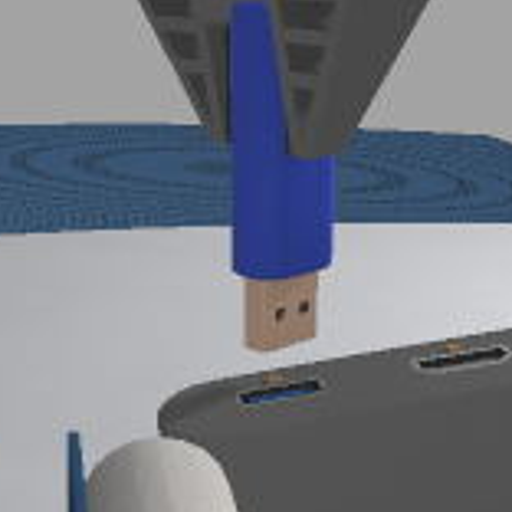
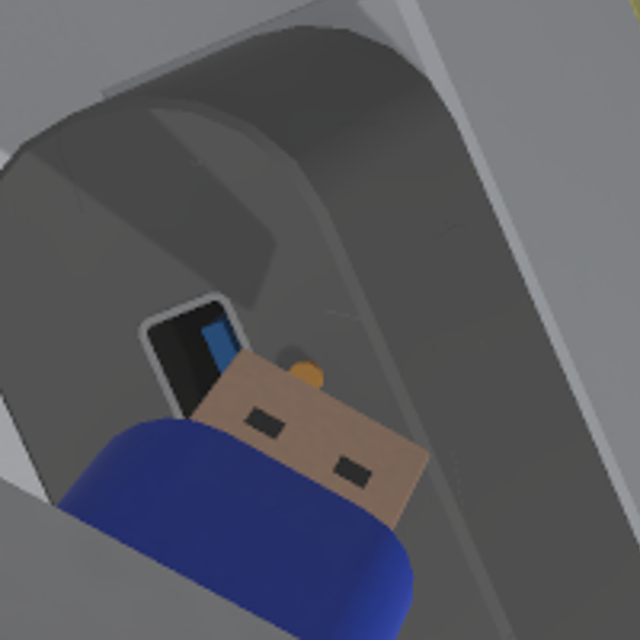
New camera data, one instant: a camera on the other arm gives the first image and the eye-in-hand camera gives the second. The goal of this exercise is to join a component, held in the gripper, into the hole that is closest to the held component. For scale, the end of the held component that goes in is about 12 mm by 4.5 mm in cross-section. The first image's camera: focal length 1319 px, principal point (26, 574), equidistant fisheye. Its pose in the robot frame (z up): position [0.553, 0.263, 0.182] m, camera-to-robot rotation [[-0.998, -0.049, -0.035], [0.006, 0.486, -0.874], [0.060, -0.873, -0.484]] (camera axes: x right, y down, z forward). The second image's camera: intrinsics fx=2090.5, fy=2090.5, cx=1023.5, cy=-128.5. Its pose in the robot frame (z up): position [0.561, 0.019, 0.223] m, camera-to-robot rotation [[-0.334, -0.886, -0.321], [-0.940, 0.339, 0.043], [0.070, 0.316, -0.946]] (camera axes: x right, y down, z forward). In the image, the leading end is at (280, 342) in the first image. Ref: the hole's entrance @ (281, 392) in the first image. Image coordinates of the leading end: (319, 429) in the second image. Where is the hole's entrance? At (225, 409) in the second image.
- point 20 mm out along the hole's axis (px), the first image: (265, 267)
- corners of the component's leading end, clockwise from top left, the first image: (242, 347), (295, 330), (316, 337), (264, 354)
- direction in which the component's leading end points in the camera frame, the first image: [0.05, 0.87, 0.48]
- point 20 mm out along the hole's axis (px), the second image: (60, 549)
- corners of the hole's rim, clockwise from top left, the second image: (143, 328), (220, 297), (306, 489), (230, 519)
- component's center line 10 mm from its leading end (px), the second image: (262, 522)
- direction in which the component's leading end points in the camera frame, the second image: [-0.04, -0.22, 0.98]
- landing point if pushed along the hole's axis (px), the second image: (351, 397)
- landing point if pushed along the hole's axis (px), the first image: (284, 373)
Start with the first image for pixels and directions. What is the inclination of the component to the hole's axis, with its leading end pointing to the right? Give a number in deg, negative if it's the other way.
-8
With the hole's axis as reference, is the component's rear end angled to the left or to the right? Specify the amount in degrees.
8 deg right
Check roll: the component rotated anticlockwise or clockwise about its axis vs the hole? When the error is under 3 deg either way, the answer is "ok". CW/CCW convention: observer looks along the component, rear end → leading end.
anticlockwise
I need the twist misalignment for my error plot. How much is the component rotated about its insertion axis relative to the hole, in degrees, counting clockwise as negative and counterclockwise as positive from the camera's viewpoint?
34°
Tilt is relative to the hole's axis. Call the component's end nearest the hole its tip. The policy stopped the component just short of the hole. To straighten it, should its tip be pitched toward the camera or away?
Its tip should be pitched away from the camera.
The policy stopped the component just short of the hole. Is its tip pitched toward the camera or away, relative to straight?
Its tip is pitched toward the camera.
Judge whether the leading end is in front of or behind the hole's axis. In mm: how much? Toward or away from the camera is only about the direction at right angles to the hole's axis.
7.5 mm behind
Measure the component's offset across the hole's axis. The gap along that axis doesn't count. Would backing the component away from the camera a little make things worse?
Yes
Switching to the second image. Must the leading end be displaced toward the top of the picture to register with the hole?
no
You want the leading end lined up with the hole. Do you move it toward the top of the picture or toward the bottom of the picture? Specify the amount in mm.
0.7 mm down
